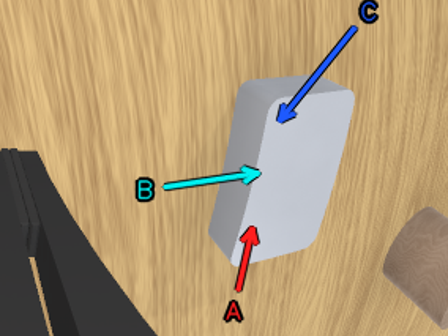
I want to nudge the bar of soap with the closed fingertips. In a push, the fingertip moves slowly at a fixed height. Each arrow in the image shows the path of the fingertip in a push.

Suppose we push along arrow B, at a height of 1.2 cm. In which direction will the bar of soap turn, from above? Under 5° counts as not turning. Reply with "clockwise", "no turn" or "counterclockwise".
no turn
